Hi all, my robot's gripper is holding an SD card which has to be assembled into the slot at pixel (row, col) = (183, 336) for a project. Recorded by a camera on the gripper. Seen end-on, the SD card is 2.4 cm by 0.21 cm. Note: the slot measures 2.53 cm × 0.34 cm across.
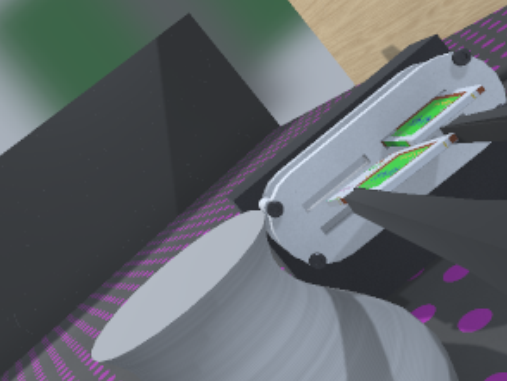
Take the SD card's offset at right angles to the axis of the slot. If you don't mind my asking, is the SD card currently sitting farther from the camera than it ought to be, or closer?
farther
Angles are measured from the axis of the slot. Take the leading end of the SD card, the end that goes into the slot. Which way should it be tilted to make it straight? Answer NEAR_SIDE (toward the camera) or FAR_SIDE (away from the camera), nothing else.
FAR_SIDE
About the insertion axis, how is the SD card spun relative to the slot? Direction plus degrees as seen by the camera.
CW 4°
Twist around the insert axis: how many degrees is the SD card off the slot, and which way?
4°, clockwise
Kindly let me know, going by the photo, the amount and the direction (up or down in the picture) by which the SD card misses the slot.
Up, 1.9 mm
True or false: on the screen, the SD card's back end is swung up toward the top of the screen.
True
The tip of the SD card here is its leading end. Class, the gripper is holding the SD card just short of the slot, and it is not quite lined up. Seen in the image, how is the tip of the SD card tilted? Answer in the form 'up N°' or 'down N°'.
down 11°
